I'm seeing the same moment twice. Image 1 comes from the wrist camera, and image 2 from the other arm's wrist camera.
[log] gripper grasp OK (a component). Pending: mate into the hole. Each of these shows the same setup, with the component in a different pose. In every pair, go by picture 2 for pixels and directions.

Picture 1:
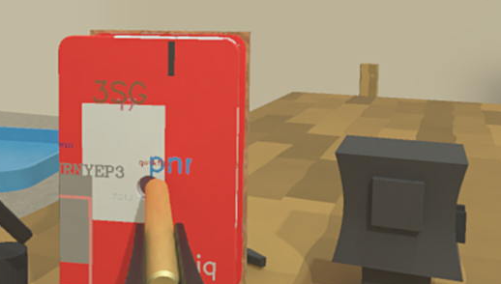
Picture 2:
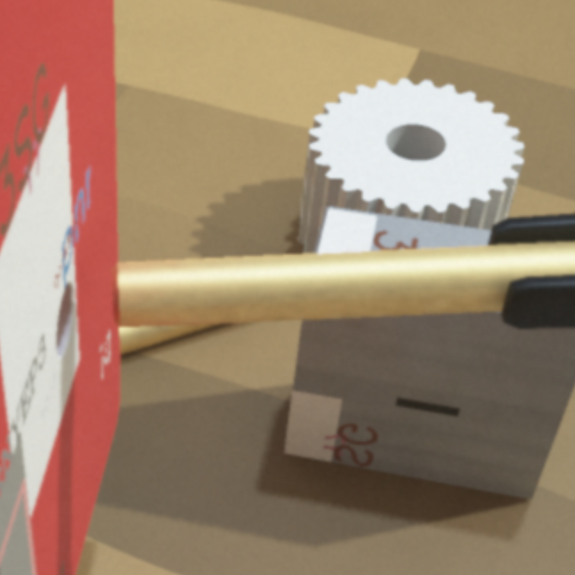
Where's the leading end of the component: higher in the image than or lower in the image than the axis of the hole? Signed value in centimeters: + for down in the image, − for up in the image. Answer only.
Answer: -0.32
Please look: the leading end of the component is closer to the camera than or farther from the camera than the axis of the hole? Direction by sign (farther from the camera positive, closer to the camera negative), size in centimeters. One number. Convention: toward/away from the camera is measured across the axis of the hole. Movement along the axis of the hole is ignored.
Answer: 0.16
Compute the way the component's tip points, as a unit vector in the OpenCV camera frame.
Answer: [-1.00, 0.04, 0.03]

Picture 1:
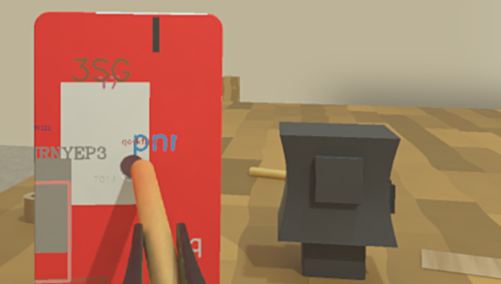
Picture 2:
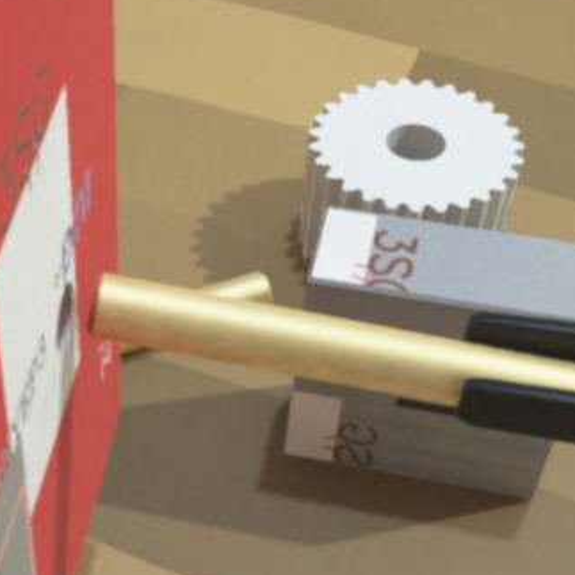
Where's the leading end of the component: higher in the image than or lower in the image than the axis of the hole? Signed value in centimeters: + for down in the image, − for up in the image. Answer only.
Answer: -0.21
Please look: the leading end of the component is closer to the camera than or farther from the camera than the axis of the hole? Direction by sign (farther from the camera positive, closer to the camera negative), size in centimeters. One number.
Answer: 0.20
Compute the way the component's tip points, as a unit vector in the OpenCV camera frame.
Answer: [-0.98, -0.18, -0.03]

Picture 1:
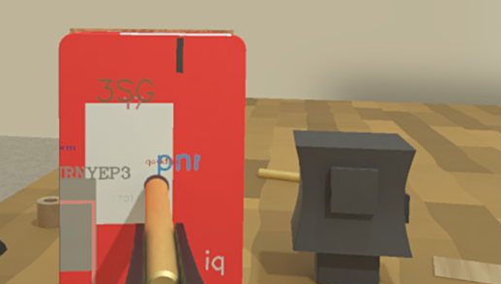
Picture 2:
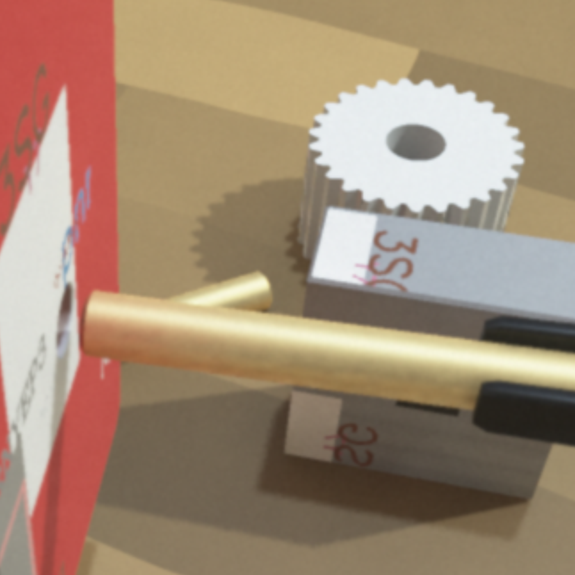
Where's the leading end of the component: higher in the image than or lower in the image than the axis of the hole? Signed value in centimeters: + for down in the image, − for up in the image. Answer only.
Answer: 0.00
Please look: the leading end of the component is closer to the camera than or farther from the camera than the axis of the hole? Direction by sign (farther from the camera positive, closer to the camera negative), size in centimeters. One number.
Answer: 0.00
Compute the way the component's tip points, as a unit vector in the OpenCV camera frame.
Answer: [-0.98, -0.15, 0.16]

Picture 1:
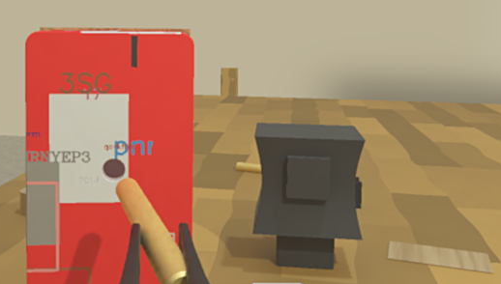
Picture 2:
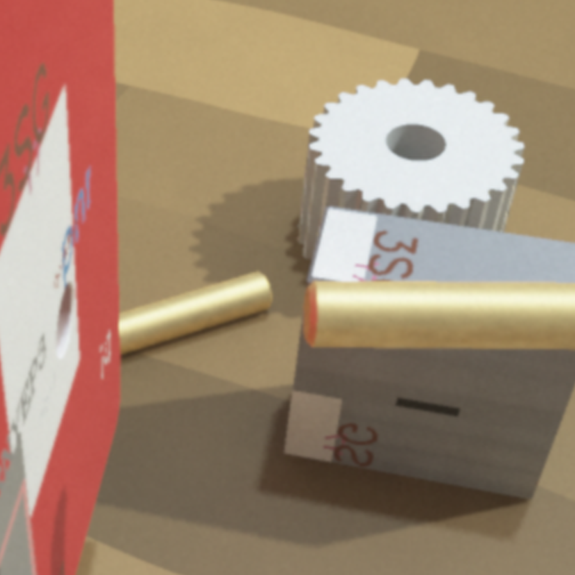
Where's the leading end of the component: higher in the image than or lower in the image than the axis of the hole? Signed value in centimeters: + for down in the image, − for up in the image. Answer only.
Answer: -0.40
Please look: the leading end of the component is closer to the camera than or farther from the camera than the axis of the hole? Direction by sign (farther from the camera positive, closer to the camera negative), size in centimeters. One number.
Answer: 0.34
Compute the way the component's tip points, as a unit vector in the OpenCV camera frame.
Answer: [-1.00, -0.01, 0.04]
